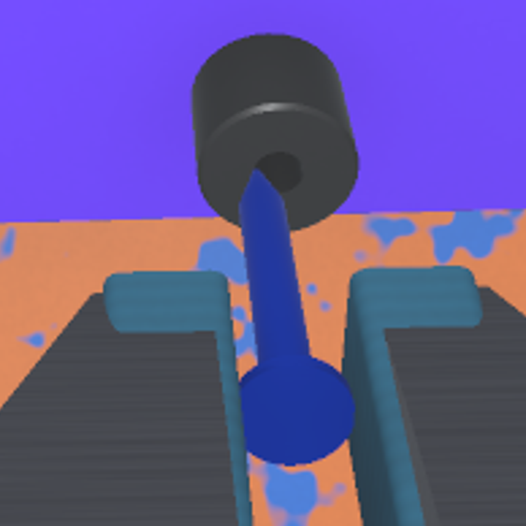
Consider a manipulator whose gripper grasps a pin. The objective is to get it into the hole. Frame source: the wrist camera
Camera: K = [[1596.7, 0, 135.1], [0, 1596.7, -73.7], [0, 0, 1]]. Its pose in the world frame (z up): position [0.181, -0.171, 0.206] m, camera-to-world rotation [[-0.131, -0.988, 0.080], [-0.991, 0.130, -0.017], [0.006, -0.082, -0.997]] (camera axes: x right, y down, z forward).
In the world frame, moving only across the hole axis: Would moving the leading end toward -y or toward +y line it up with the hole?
-y
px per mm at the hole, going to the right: 12.2
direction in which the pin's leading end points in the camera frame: [-0.01, -0.38, 0.93]
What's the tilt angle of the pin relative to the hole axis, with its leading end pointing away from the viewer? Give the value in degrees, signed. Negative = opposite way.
6.3
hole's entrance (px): [278, 172]
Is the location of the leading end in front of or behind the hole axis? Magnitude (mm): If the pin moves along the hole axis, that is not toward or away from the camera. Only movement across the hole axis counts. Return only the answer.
in front, 4 mm
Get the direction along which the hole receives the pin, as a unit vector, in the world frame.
[0.55, -0.06, -0.84]
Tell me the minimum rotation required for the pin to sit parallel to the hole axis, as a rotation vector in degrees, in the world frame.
[0, -6, 0]
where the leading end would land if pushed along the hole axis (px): [251, 139]
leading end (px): [256, 171]
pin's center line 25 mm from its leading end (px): [286, 374]
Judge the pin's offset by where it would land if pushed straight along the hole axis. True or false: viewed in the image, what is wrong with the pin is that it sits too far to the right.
False
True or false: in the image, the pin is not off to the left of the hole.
False
